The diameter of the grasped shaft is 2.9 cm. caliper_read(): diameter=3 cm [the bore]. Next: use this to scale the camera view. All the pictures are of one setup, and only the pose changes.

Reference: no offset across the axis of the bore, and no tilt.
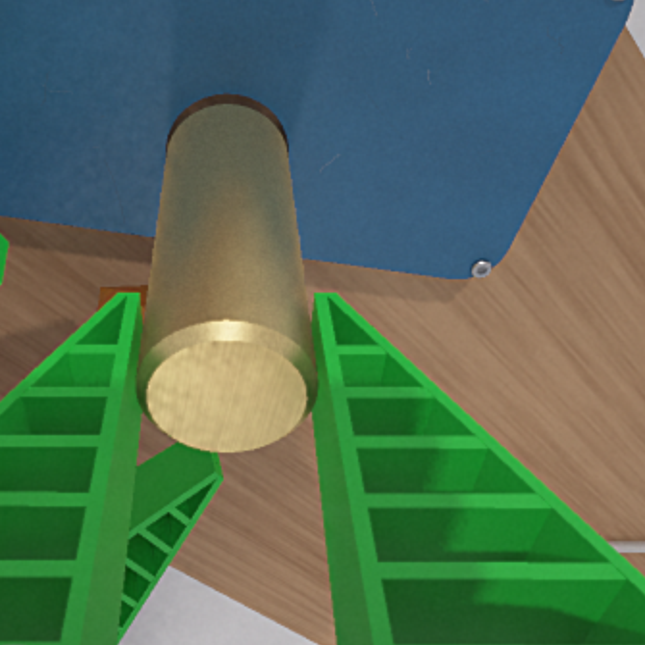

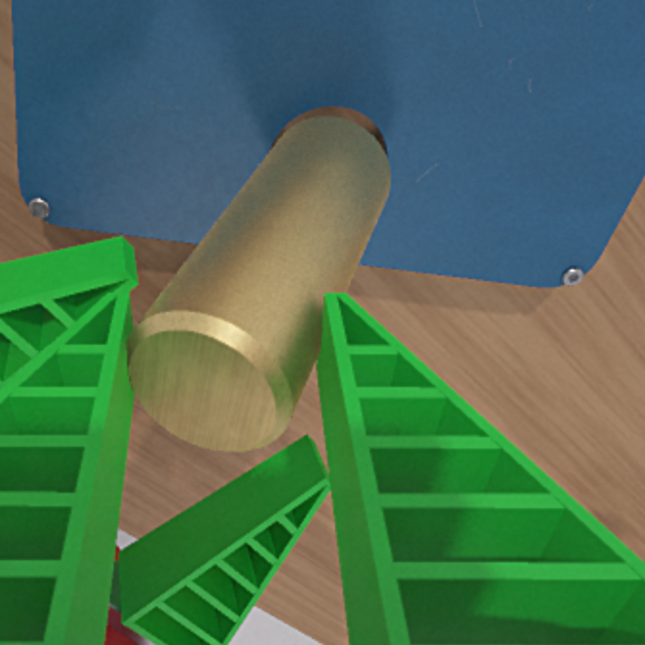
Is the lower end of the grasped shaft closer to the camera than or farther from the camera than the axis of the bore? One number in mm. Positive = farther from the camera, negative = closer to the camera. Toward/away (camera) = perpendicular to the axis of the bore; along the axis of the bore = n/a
-2.3
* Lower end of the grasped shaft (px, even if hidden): (330, 173)

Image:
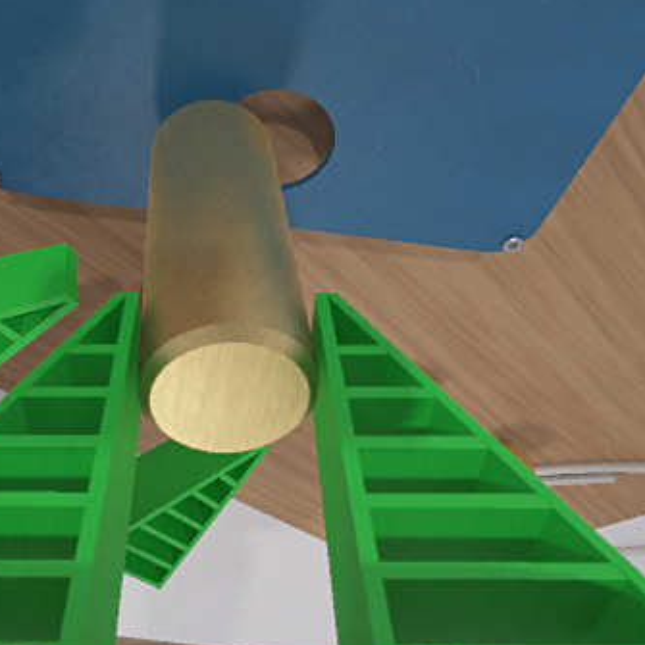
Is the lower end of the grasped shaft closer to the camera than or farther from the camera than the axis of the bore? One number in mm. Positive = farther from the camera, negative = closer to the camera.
-3.3
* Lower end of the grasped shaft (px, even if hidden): (211, 155)

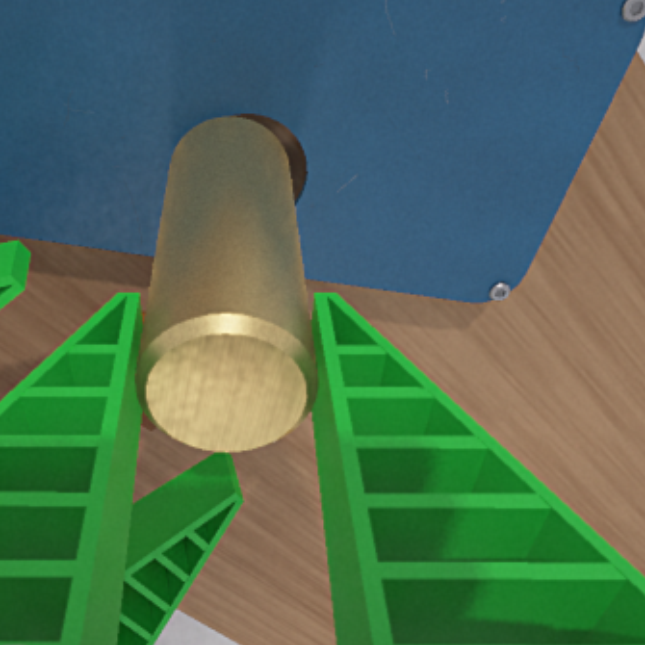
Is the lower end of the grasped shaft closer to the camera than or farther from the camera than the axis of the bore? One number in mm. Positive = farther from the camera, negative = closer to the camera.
-1.1
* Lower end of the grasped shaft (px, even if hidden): (229, 172)

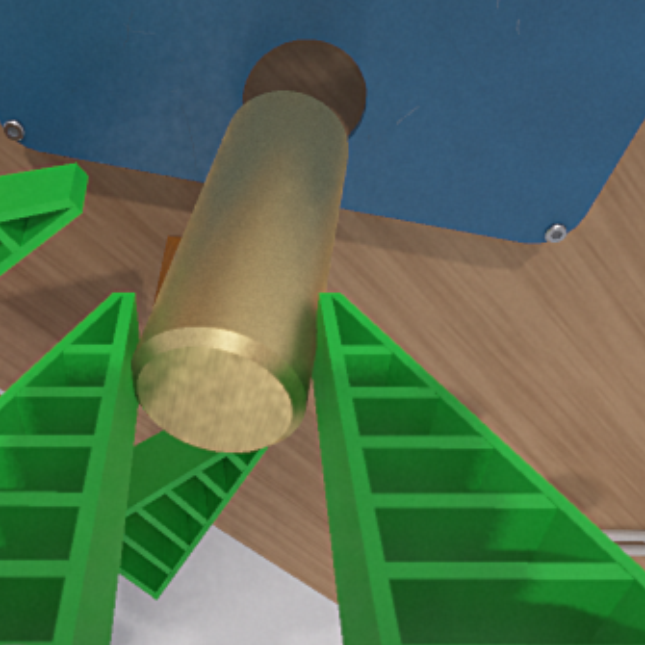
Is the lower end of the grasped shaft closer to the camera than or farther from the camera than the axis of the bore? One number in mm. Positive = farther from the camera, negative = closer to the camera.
5.1
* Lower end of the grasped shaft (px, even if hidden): (286, 146)

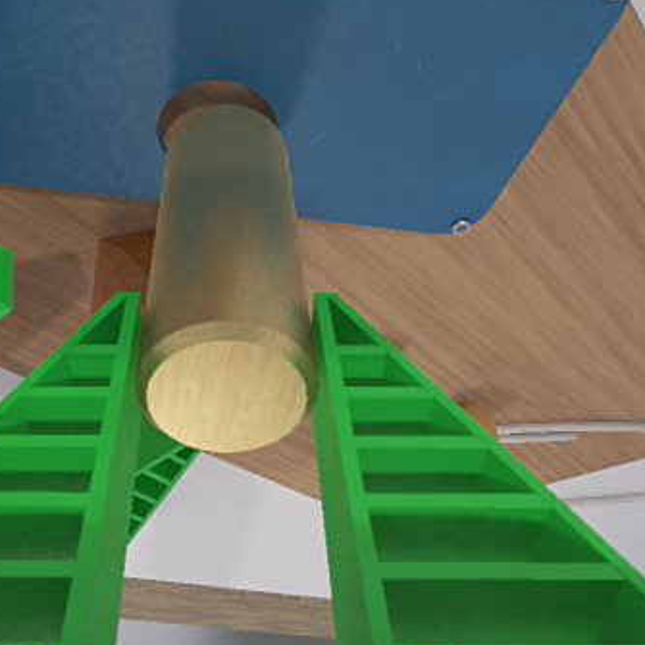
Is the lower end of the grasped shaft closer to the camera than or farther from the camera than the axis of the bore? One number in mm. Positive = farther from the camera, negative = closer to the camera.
-0.1
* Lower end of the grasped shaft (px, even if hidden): (227, 159)

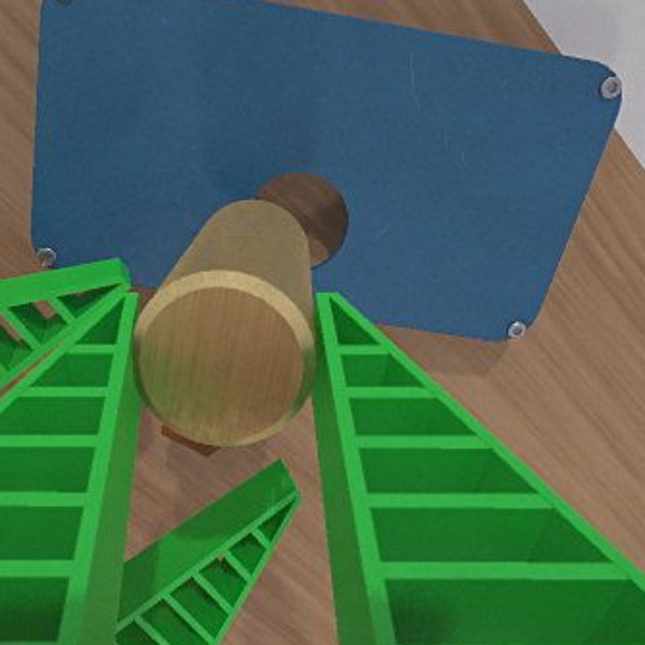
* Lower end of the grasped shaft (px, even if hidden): (252, 255)

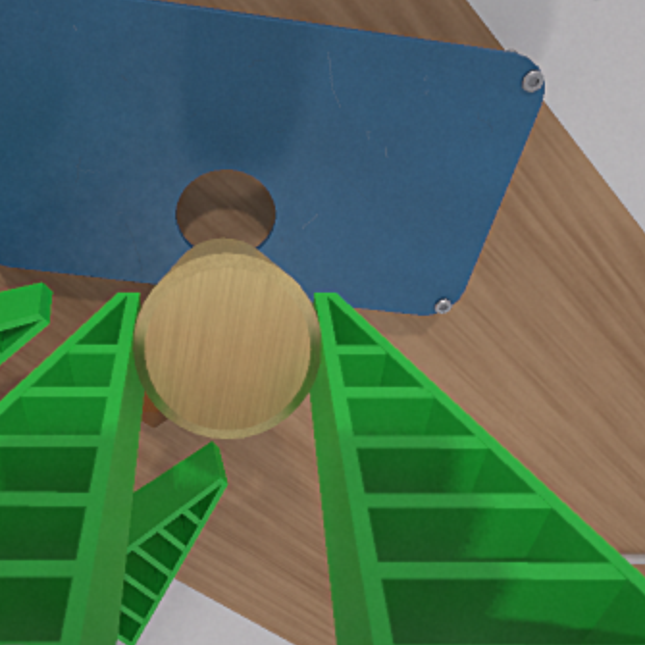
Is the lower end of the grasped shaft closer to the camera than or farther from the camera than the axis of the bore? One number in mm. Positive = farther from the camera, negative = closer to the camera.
3.7
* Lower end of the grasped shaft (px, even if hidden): (223, 294)
